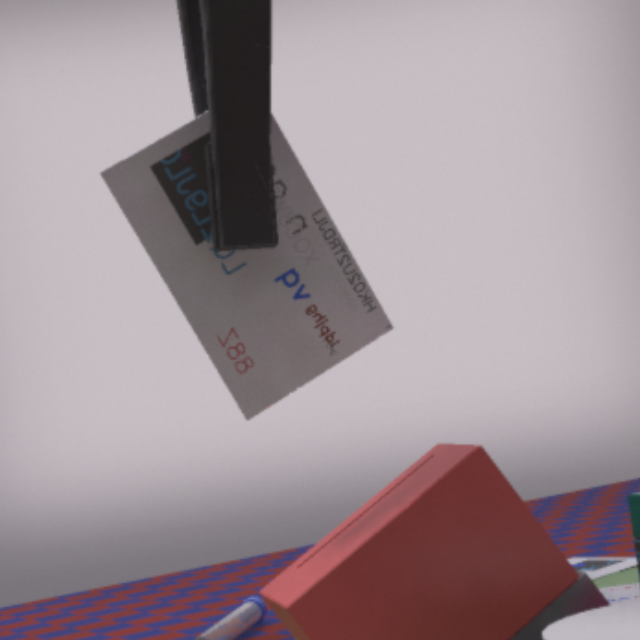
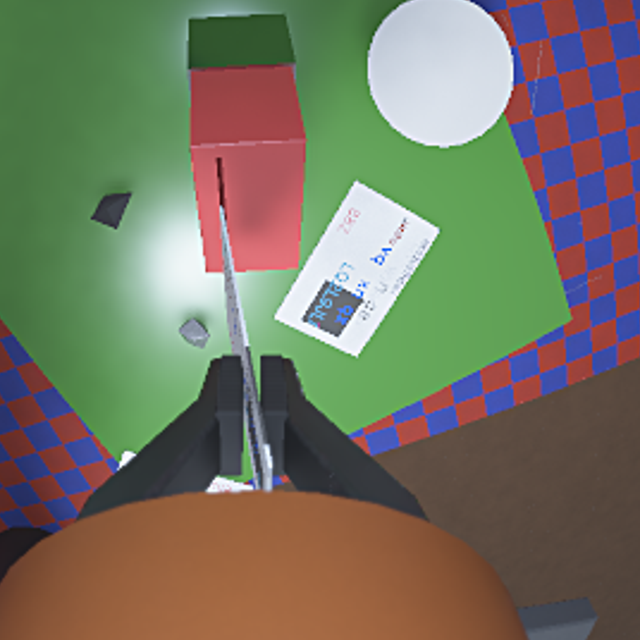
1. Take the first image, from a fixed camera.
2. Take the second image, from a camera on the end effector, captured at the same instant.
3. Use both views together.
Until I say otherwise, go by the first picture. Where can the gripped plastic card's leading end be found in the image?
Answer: (321, 374)
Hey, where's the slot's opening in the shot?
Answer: (366, 510)
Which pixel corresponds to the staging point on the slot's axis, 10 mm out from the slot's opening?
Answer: (347, 484)
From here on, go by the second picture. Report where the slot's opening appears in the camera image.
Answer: (223, 210)
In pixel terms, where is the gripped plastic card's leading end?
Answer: (224, 269)
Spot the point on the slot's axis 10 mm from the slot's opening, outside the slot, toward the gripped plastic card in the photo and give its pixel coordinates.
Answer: (224, 228)
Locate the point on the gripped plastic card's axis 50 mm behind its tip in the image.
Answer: (247, 395)
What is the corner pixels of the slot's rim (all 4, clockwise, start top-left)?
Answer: (216, 157), (222, 157), (229, 254), (224, 254)
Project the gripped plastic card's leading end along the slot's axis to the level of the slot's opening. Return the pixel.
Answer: (221, 183)
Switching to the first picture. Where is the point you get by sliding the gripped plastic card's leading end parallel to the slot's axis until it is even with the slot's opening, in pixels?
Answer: (402, 480)
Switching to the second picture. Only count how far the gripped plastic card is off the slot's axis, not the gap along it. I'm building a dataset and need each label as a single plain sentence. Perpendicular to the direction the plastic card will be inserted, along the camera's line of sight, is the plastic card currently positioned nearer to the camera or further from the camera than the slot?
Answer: It is positioned nearer to the camera.
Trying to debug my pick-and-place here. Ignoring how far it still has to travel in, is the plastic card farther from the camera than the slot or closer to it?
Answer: Closer
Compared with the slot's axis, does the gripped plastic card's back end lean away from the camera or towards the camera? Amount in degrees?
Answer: towards, 6 degrees
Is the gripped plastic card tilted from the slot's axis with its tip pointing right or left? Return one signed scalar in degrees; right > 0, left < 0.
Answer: -6
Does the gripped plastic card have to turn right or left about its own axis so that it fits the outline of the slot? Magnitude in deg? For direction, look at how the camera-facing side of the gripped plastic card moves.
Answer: left, 1 degree
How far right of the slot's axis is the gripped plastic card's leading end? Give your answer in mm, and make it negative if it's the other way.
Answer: -0.3
